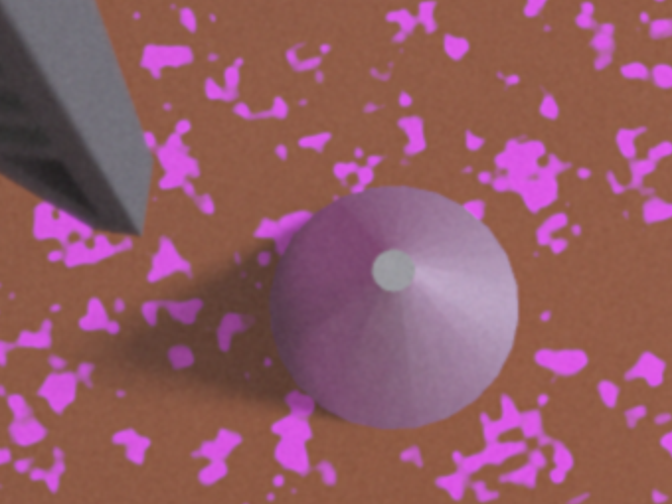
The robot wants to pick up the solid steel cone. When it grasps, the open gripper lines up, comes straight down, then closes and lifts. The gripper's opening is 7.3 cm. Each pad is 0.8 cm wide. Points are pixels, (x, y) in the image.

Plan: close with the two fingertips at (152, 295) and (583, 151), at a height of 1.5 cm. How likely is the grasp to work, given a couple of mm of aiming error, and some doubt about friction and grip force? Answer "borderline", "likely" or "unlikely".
unlikely
